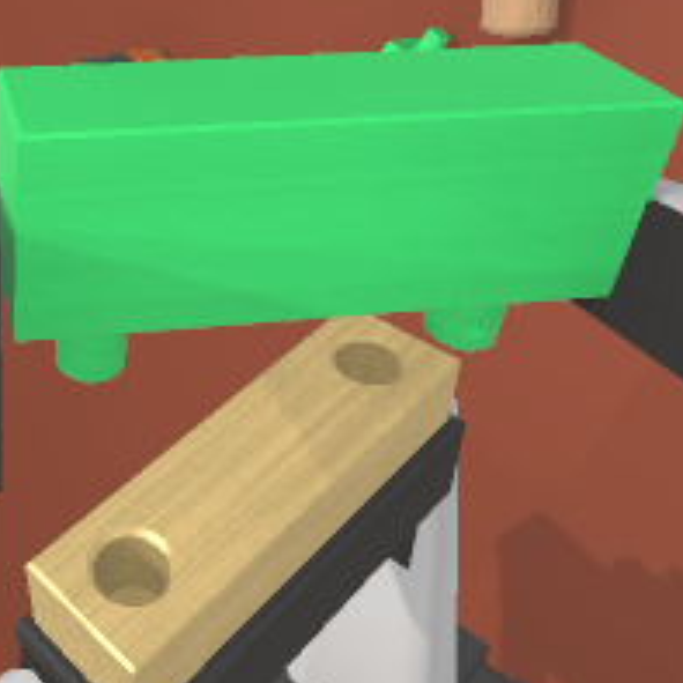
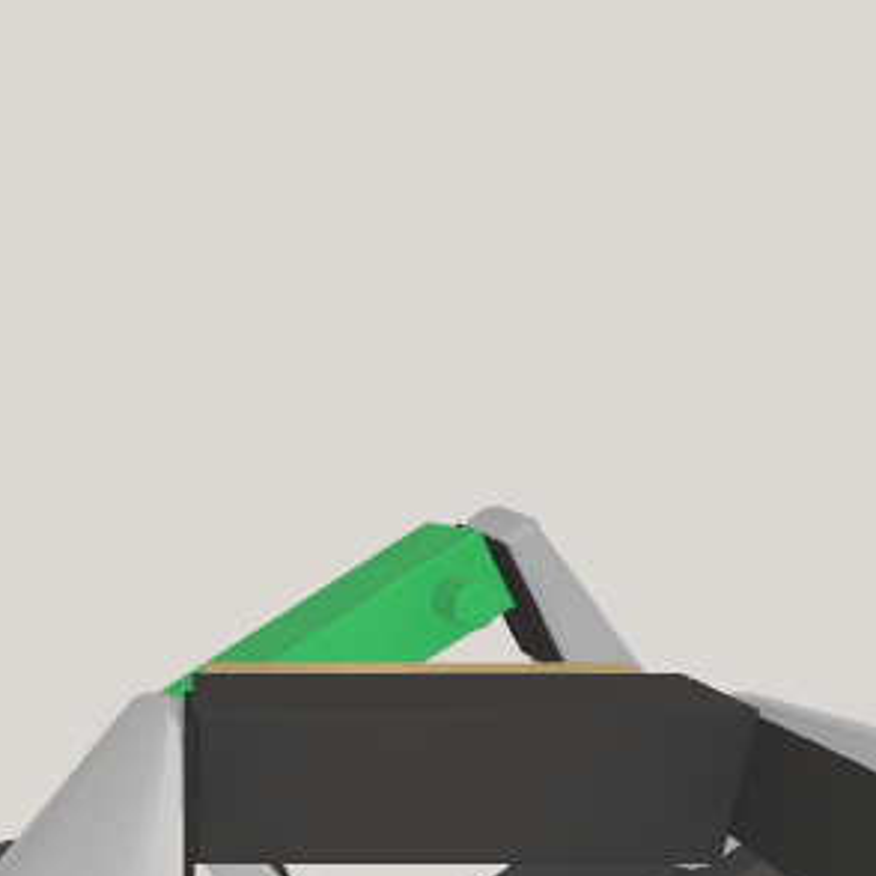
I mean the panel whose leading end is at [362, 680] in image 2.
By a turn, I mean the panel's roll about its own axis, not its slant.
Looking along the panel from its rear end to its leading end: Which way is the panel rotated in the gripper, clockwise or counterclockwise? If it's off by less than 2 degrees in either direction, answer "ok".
Counterclockwise

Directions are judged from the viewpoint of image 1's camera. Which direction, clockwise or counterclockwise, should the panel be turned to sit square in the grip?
Clockwise
